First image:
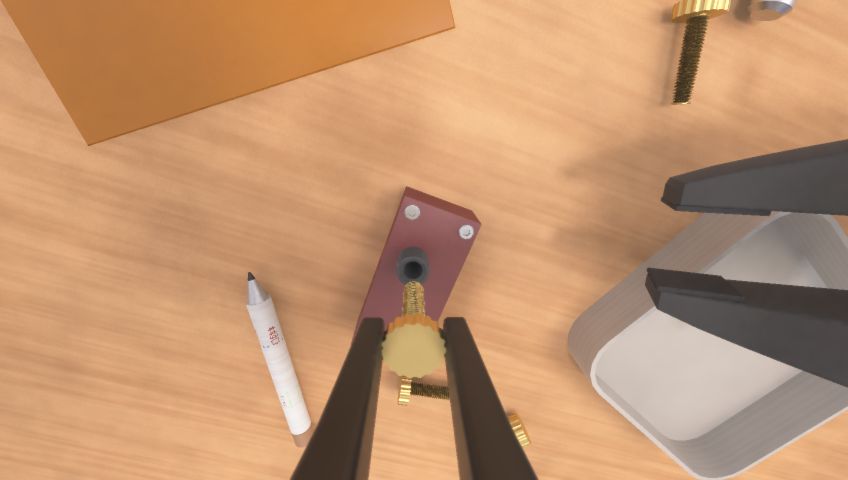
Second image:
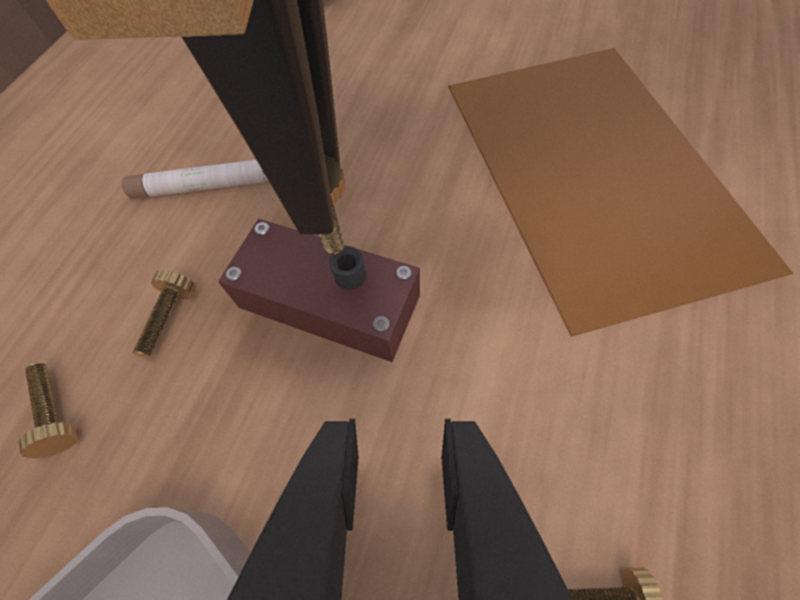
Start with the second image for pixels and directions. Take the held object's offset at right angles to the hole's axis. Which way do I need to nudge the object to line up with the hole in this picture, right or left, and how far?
Right, 2.9 mm
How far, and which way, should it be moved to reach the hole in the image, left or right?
2.9 mm right
